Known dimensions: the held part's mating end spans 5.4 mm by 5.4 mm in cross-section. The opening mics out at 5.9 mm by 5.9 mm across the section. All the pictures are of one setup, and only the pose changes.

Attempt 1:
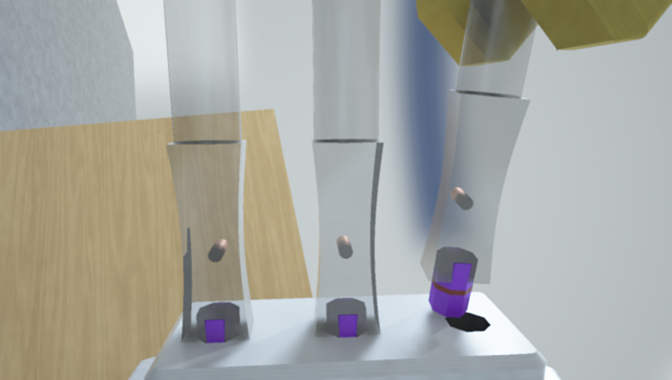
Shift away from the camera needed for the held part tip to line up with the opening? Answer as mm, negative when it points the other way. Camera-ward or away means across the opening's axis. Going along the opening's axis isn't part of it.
-3

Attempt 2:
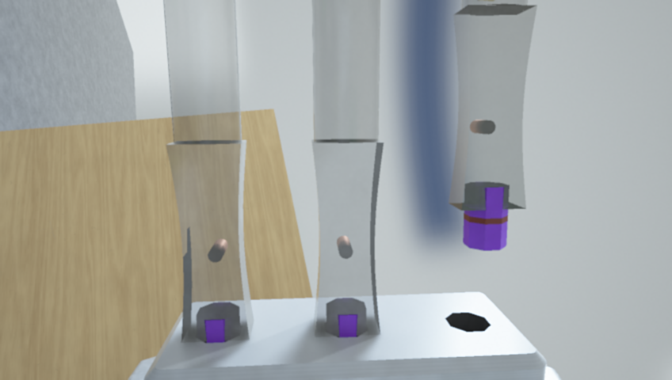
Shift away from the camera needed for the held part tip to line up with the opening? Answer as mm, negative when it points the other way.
-2

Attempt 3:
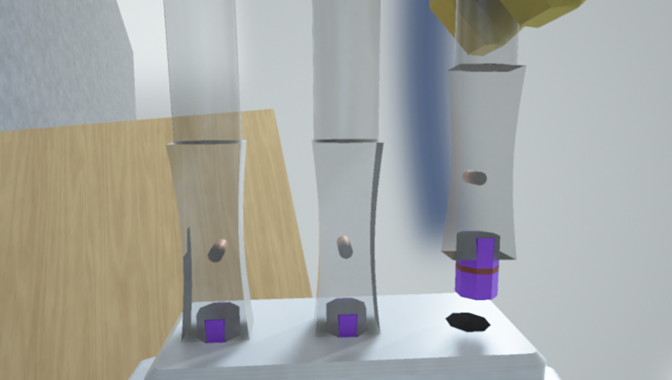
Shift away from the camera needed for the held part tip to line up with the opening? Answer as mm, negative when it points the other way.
-1

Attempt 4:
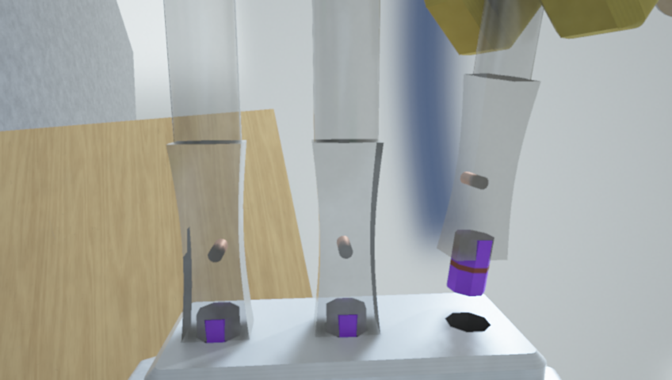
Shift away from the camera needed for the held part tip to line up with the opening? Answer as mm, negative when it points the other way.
-5

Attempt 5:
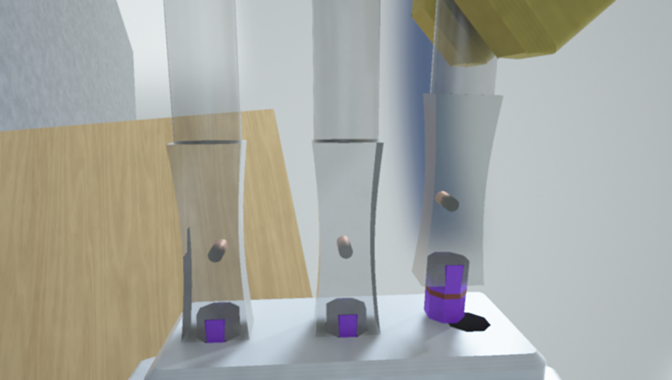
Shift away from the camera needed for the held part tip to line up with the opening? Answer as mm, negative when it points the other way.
-1

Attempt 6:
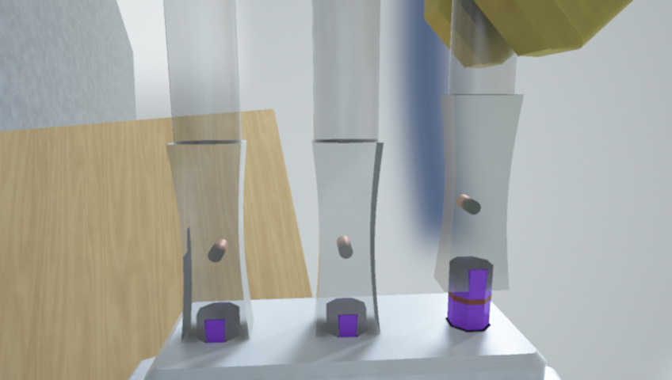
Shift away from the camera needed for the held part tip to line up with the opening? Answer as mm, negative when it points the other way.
0

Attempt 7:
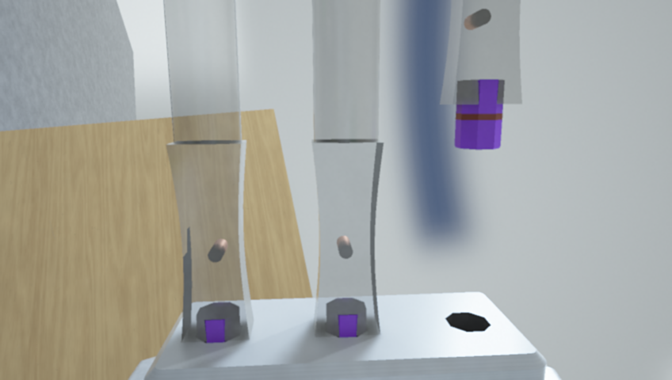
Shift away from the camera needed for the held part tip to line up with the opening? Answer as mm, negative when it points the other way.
0

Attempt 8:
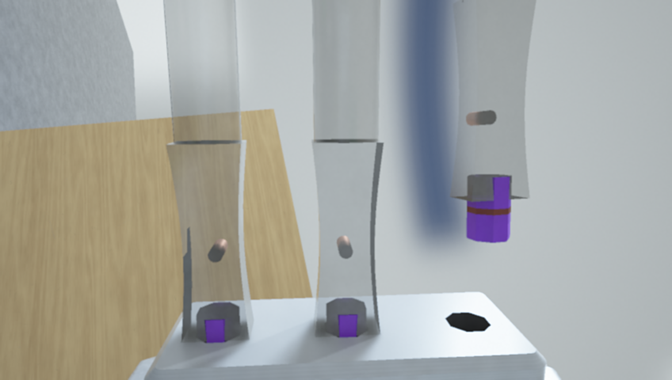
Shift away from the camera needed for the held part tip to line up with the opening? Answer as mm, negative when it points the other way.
-1
